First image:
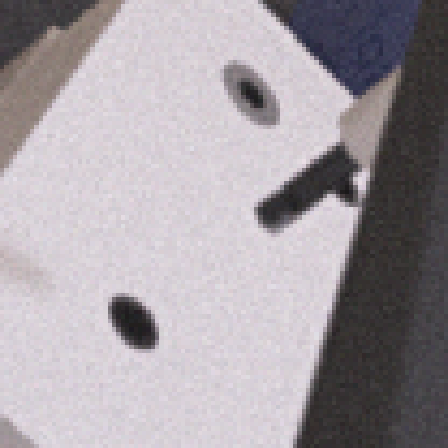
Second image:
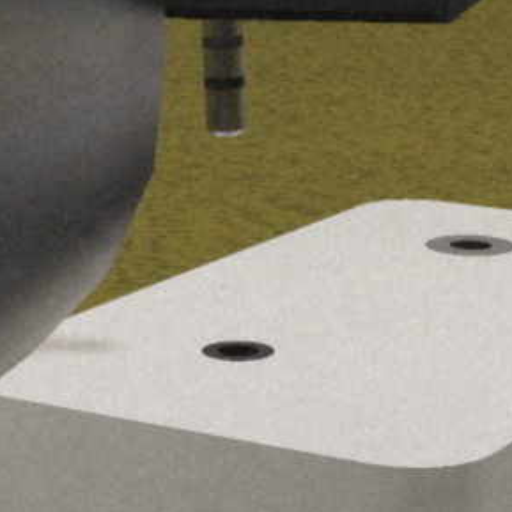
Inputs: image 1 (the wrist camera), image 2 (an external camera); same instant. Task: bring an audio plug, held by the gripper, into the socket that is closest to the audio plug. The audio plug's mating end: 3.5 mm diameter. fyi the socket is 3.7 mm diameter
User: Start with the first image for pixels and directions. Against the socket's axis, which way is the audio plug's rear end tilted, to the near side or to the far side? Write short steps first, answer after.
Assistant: Tip at (265, 220)
10 mm back along its center line: (338, 165)
If it were straight, that would be at (341, 163)
The difference has a component of 3.7 px to the near side
At about 5.21 px/mm, that's 3.7 / 5.21 = 0.7 mm
Its rear end leans asin(0.7 / 10) = 4° that way, so its tip points to the far side
Answer: Near side
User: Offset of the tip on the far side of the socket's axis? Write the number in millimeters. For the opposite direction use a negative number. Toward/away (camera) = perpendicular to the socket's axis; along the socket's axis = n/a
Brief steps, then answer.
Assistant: The first image: tip at (265, 220), socket at (133, 322)
The second image: tip at (226, 133), socket at (238, 351)
Let g be the gap along the axis, d the offset away from the first image's camera, and s the offset downward in the first image
s ≈ -0.2 mm
In the first image it looks 14.9 mm out along the axis: 0.81 g + 0.58 d = 14.9
In the second image it looks -1.2 mm across the axis (right is positive): 0.73 d + 0.69 s = -1.2
Solving: g = 19.4 mm, d = -1.5 mm
Answer: -1.5
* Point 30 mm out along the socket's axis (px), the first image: (353, 156)
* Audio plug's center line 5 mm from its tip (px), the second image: (224, 76)
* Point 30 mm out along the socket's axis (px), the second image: (242, 9)
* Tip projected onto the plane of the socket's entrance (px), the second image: (224, 353)
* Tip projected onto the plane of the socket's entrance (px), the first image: (125, 327)
